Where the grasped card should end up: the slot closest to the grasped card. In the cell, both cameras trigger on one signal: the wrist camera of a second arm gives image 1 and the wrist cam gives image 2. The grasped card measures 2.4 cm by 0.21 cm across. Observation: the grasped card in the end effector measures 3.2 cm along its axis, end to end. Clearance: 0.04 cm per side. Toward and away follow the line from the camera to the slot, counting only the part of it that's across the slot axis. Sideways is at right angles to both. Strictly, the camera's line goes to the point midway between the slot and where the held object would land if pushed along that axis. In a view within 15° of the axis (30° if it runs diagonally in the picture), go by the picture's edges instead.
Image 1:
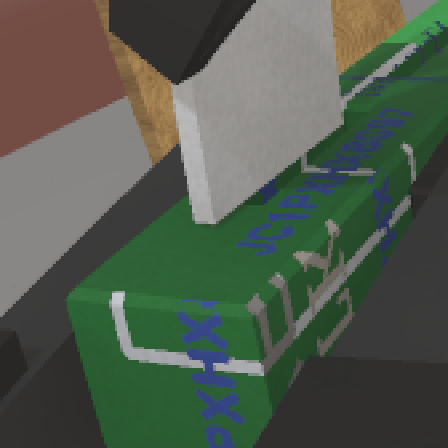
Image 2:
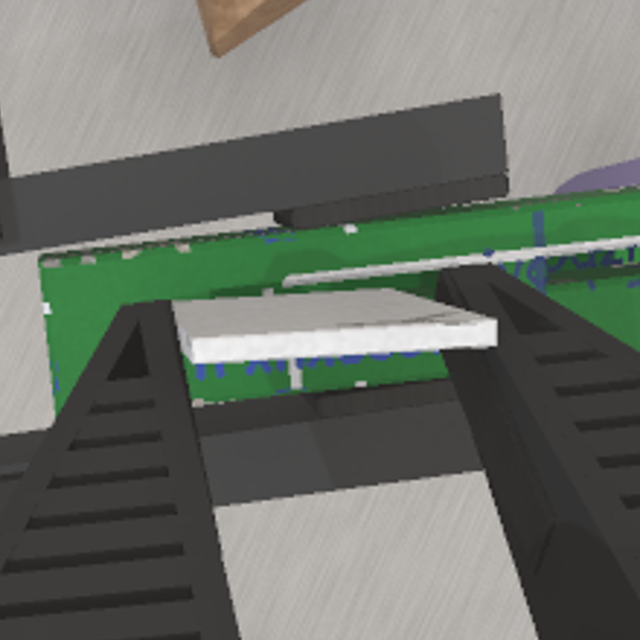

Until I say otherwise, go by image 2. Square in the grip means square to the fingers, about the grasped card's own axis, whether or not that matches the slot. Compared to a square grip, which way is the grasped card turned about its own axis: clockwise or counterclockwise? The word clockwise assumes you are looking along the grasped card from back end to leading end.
Clockwise
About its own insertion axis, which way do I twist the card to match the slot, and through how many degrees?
Counterclockwise, through 2.9 degrees.
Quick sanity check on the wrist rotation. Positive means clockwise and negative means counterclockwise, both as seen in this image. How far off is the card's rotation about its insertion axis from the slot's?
2.9°
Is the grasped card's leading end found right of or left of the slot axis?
Left
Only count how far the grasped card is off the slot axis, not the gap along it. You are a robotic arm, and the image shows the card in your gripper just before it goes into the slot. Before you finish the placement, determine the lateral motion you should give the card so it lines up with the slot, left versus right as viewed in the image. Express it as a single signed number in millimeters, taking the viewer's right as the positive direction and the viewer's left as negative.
+6.6 mm
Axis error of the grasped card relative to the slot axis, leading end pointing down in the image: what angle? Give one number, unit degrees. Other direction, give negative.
0.0
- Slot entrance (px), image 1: [305, 149]
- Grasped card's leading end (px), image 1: [274, 170]
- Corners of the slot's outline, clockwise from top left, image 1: [230, 200], [343, 104], [369, 105], [259, 202]
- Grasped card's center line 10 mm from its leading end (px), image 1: [259, 62]
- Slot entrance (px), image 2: [335, 295]
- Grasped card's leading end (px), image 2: [273, 305]
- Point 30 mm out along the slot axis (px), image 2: [420, 327]
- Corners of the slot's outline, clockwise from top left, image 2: [215, 295], [454, 268], [456, 296], [218, 323]
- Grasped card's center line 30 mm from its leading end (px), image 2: [339, 339]
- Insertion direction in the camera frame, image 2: [0.03, -0.17, 0.98]
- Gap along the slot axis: 0.5 mm
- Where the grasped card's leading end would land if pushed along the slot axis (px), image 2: [272, 304]
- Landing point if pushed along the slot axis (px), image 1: [275, 176]
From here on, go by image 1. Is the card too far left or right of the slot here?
left
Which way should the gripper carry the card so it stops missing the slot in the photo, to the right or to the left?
It should carry it to the right.
